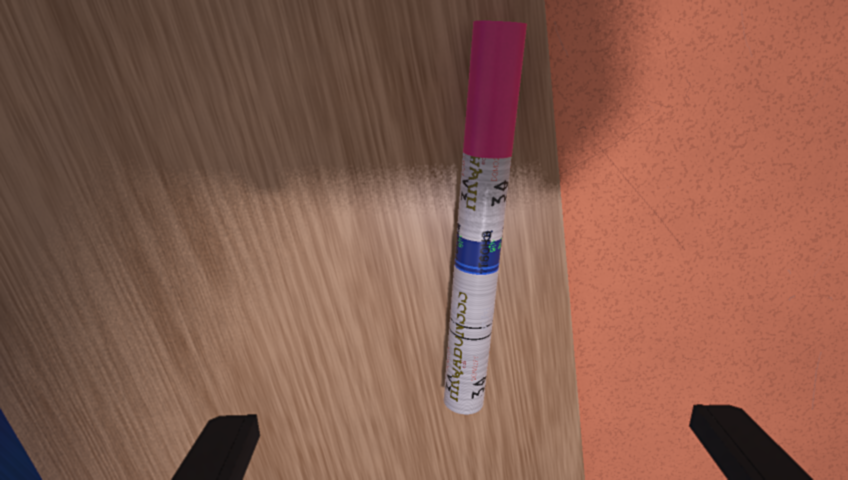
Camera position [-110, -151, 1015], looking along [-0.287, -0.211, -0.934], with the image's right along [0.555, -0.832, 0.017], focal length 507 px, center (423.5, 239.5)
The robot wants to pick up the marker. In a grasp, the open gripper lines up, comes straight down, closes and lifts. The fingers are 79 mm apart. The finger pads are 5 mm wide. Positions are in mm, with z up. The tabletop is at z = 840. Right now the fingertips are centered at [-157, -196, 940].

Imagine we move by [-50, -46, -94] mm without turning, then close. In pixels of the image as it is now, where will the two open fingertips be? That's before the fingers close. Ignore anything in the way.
[371, 395] and [566, 391]

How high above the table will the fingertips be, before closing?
6 mm

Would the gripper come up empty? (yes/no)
no
